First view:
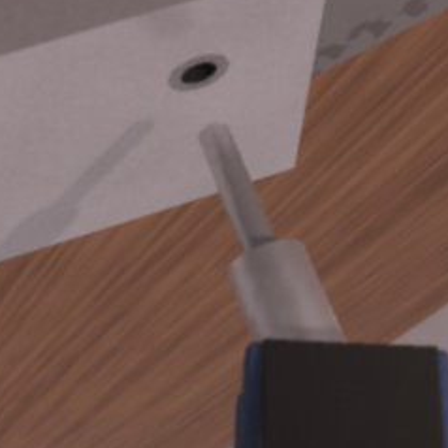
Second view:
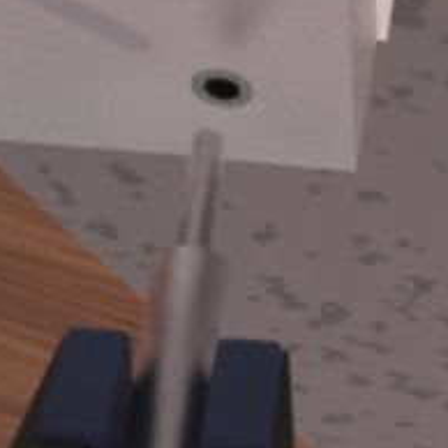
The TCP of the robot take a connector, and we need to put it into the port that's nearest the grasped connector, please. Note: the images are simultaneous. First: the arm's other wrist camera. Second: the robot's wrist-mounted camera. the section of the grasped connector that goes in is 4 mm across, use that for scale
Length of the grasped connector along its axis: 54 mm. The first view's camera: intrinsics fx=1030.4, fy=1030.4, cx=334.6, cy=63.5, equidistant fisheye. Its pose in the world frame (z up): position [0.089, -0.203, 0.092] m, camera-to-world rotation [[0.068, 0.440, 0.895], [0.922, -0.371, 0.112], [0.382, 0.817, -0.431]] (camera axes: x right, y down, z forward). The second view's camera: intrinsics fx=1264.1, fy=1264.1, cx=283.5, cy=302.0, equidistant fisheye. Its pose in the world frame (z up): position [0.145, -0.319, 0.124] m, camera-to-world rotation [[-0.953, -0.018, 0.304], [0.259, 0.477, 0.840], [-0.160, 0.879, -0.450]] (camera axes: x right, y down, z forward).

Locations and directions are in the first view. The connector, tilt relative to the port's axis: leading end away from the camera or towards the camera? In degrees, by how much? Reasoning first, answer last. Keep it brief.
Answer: If it were straight, the connector would be seen about 65° from end-on
It's seen about 60° from end-on
Its back end leans 65 - 60 = 5° towards the camera, so its leading end points away from the camera
So: 5° away

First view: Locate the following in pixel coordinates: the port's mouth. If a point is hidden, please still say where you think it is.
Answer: x=198, y=72

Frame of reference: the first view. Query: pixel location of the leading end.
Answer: x=211, y=129

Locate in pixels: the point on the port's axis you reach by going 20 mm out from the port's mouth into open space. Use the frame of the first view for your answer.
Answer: x=256, y=217

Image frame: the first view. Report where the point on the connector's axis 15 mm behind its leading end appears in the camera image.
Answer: x=256, y=237

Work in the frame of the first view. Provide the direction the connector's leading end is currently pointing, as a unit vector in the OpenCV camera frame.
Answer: [-0.38, -0.77, 0.50]

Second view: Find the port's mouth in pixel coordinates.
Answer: x=221, y=88

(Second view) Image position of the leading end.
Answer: x=209, y=135

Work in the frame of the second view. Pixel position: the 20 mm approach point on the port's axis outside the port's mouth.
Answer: x=189, y=226

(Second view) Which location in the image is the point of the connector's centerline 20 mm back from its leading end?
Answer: x=189, y=282

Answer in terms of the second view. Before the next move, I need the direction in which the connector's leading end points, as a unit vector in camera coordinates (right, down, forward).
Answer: [0.08, -0.88, 0.46]

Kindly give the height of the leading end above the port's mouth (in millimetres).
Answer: 7.8

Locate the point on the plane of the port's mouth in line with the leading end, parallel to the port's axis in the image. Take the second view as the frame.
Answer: x=221, y=83

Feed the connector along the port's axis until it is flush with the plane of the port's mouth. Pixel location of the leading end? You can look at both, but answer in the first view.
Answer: x=190, y=75
